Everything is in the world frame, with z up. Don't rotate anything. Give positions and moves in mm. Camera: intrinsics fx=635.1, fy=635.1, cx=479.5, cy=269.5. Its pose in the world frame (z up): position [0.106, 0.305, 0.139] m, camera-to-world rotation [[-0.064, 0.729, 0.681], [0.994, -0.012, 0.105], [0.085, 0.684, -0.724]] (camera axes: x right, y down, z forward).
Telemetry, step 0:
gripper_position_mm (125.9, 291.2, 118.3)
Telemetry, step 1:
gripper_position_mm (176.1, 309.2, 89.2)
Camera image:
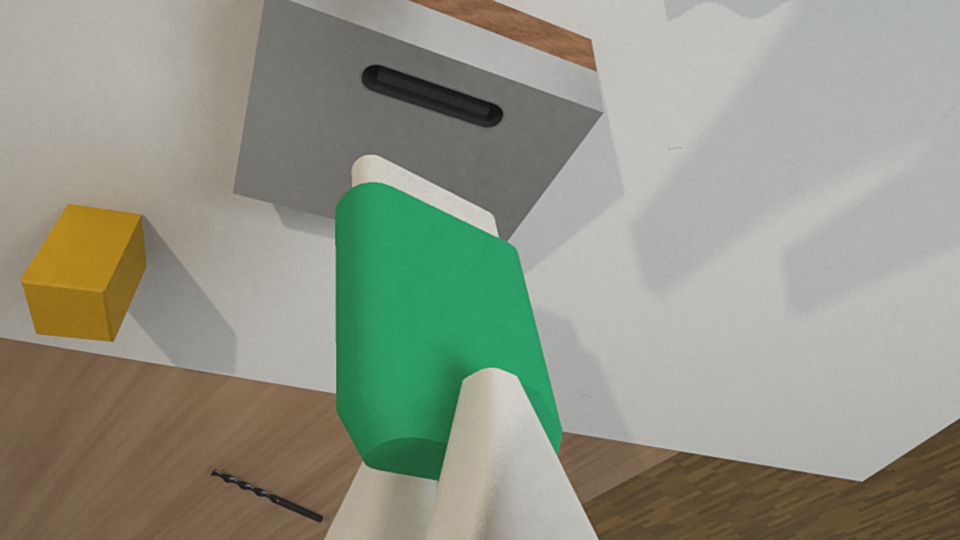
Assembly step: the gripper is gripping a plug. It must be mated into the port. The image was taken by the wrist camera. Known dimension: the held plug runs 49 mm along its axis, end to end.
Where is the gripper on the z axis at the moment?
89.2
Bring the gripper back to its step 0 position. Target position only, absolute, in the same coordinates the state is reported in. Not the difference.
(125.9, 291.2, 118.3)
